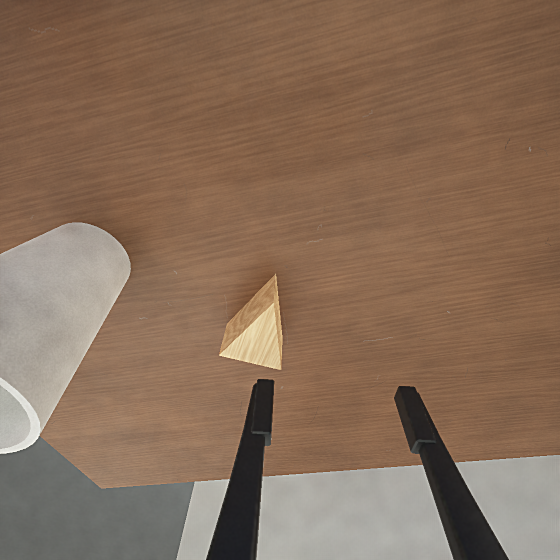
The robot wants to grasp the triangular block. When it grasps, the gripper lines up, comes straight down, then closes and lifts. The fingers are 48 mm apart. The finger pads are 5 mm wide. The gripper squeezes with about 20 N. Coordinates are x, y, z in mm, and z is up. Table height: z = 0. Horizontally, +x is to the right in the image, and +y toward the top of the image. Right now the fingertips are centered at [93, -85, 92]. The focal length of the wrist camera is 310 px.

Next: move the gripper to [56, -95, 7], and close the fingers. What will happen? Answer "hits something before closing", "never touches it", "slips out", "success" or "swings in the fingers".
success
